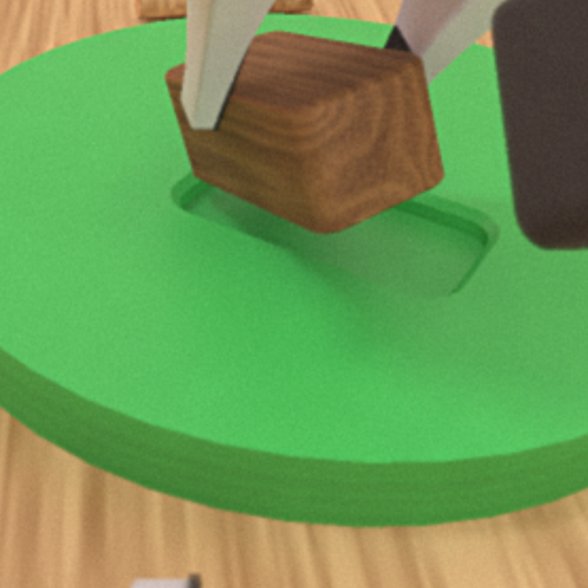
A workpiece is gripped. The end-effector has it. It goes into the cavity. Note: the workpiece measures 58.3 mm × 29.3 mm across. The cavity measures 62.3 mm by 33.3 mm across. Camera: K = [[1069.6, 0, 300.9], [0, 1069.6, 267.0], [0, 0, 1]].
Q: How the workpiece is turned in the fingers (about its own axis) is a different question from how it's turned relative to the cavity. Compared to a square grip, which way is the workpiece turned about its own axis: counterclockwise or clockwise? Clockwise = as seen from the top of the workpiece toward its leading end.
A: counterclockwise

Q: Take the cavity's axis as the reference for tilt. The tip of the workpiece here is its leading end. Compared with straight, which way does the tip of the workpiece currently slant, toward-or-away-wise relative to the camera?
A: Toward the camera

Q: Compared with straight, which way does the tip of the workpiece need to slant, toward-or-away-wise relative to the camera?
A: Away from the camera

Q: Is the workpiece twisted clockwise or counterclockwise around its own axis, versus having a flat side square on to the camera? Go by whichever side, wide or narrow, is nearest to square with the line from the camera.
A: counterclockwise

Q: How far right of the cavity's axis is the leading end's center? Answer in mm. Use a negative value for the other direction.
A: -6

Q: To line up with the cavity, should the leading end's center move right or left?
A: right

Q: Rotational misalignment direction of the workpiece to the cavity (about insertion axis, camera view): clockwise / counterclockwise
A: clockwise

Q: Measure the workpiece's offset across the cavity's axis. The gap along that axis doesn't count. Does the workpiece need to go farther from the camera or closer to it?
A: Farther from the camera, by 6 mm.

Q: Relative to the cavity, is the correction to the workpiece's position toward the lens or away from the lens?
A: Away from the lens

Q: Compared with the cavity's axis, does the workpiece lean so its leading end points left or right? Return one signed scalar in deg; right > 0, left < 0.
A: 19

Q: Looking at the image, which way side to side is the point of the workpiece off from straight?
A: Right
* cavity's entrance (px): [334, 210]
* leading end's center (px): [310, 177]
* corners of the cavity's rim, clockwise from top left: [166, 198], [247, 136], [499, 221], [441, 300]
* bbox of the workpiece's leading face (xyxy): [191, 130, 450, 238]
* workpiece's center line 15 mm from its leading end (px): [292, 107]
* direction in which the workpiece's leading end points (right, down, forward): [0.23, 0.88, 0.42]
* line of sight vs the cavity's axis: 58 degrees
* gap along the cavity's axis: 11 mm
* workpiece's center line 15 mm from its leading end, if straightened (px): [317, 110]
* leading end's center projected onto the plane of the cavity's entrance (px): [305, 222]
